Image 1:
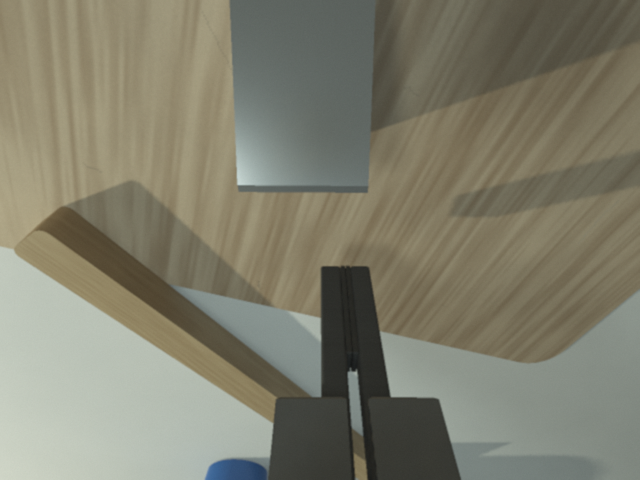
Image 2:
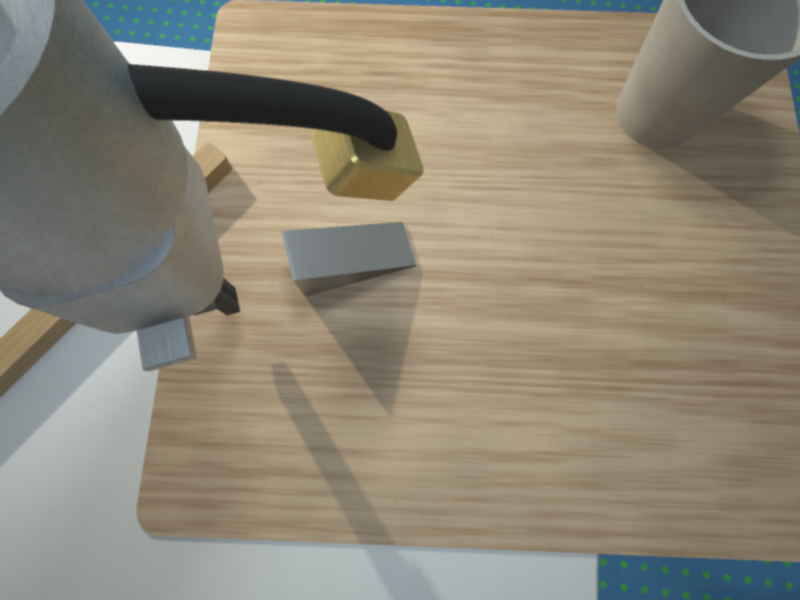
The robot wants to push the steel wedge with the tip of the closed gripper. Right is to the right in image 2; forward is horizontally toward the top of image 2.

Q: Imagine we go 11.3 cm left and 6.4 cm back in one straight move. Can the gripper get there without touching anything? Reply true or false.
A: true
